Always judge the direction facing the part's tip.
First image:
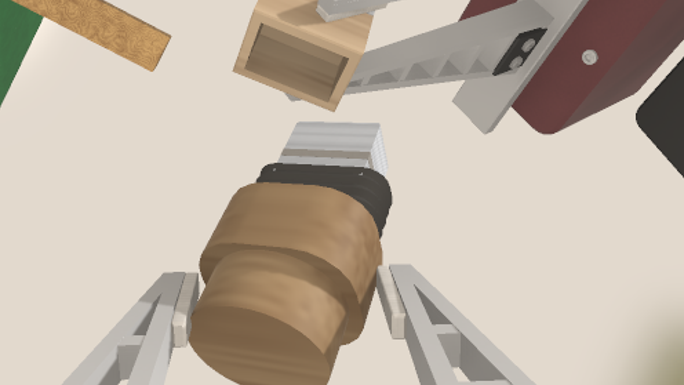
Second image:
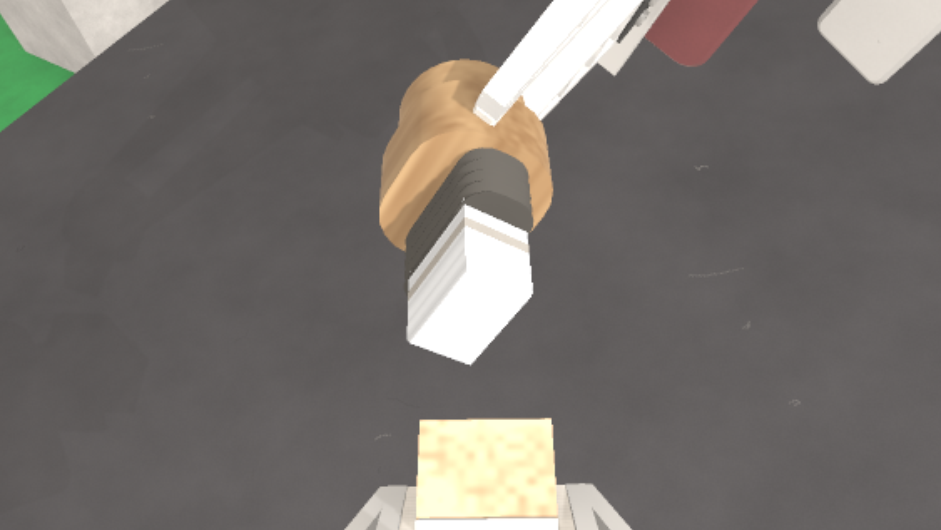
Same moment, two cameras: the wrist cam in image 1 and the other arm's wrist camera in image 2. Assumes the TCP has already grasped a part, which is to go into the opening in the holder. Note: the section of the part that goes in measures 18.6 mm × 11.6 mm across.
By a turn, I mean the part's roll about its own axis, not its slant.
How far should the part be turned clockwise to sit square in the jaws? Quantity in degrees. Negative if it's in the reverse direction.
-13
